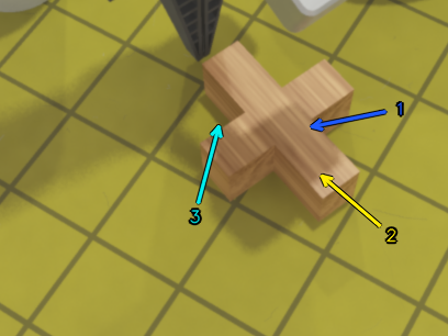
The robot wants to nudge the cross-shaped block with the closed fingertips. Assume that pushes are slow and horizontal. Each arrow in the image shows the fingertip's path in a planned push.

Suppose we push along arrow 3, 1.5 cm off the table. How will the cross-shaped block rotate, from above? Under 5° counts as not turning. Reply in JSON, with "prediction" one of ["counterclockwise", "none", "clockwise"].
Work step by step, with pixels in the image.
The push goes from (198, 202) to (218, 126).
In the image, it goes mostly up.
The center of mass is at (277, 129).
The push's line passes left of the center of mass.
Pushing up, left of the center of mass, turns it clockwise.
Answer: {"prediction": "clockwise"}
